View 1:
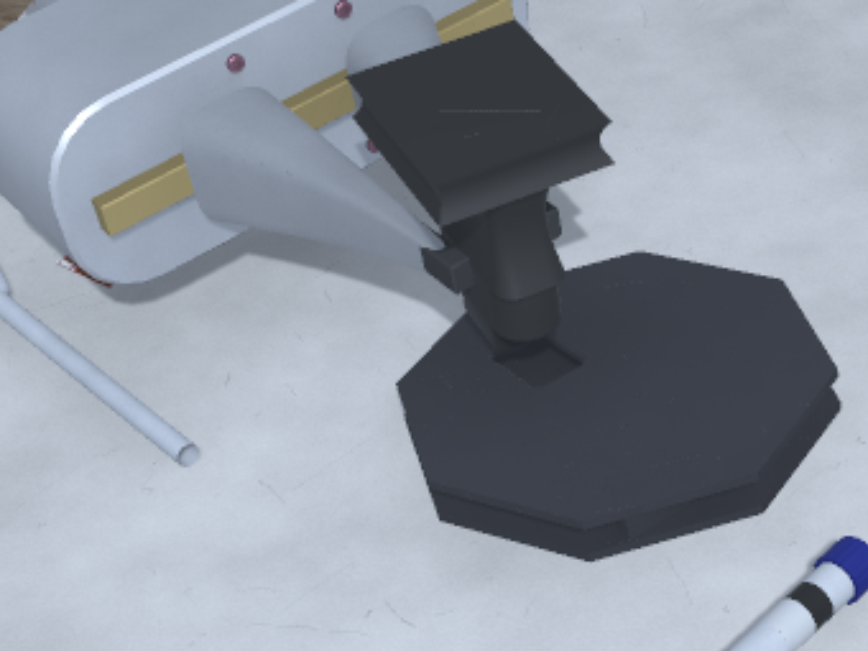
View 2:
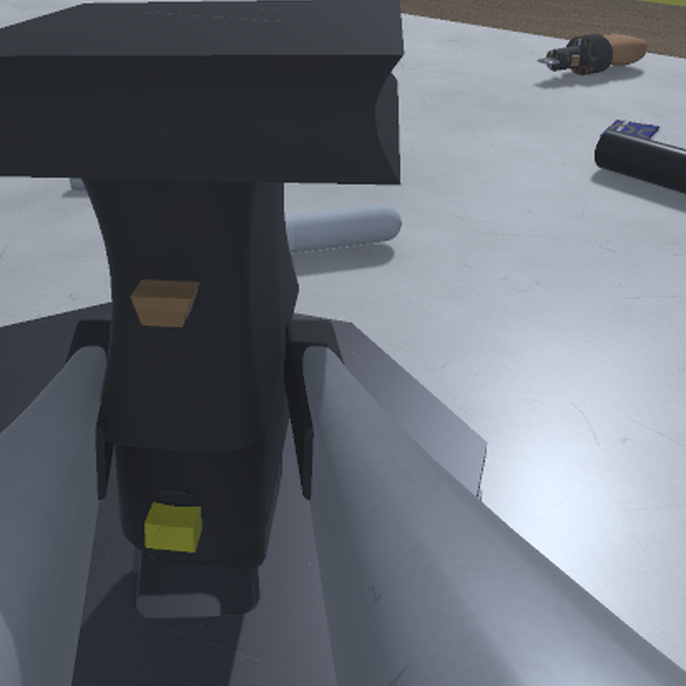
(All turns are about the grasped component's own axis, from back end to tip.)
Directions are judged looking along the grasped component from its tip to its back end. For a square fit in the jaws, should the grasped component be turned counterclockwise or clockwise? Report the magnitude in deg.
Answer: Clockwise, 11.1°

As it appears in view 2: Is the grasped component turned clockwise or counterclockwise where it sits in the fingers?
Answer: Clockwise

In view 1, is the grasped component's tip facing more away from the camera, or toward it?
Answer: Away
